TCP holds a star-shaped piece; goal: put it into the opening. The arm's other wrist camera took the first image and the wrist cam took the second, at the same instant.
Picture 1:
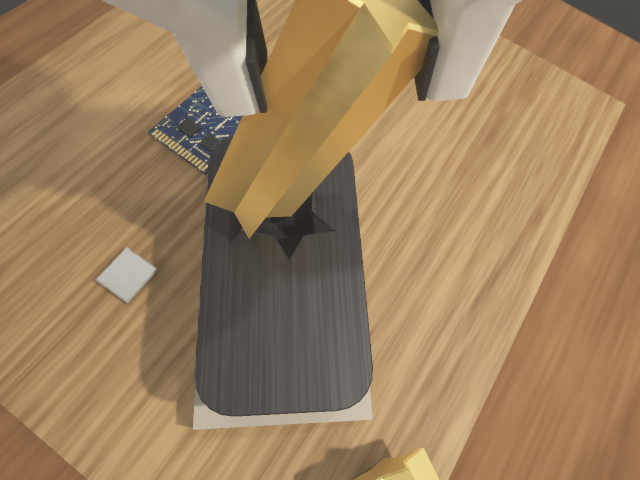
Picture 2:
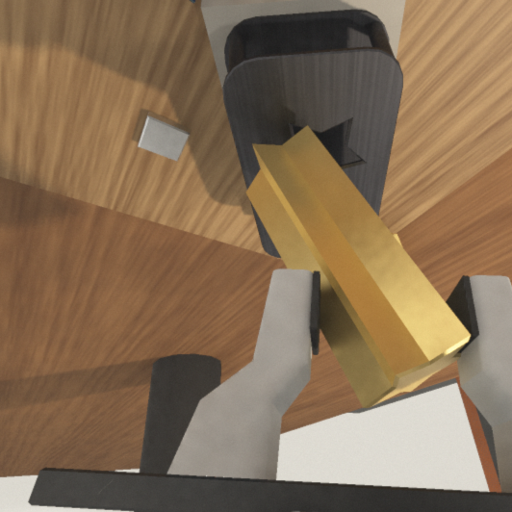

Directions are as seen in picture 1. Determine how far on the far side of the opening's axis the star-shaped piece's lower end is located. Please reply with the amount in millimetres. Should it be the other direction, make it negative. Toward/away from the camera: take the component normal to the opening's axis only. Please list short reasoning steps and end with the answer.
Picture 1: tip at [249, 197], opening at [288, 216]
Picture 2: tip at [283, 165], opening at [321, 155]
Let g be the gap along the axis, d the offset away from picture 1's camera, and s the offset to the right in picture 1
s ≈ -13.4 mm
In picture 1 it looks 5.3 mm out along the axis: 0.44 g + 0.89 d + 0.09 s = 5.3
In picture 2 it looks 1.1 mm out along the axis: 0.67 g - 0.74 d + 0.07 s = 1.1
Solving: g = 7.2 mm, d = 3.8 mm
So: 3.8

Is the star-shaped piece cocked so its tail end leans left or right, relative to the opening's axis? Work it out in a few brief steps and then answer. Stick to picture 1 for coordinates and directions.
Tip at [249, 197]
50 mm back along its center line: [312, 98]
If it were straight, that would be at [236, 90]
The difference has a component of 75.8 px right
At about 4.33 px/mm, that's 75.8 / 4.33 = 17.5 mm
Its tail end leans asin(17.5 / 50) = 20° that way, so its tip points left
So: Right

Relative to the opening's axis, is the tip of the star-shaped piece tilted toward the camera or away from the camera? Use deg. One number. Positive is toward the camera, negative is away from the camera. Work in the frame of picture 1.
1

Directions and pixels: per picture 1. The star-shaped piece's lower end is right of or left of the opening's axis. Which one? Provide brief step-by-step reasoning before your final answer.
Tip at [249, 197], opening at [288, 216]
Gap along the axis ≈ 7.2 mm
Pushed straight in, it lands at [250, 207]
Its miss has a component of 38.1 px left
Scale that way ≈ 2.84 px/mm
Offset = 38.1 / 2.84 = 13.4 mm
So: Left
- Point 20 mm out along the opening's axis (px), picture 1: [290, 187]
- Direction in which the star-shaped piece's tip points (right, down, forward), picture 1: [-0.44, 0.39, 0.81]
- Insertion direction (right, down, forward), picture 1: [-0.10, 0.39, 0.92]
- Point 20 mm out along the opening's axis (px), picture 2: [328, 197]
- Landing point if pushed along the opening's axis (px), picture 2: [282, 150]
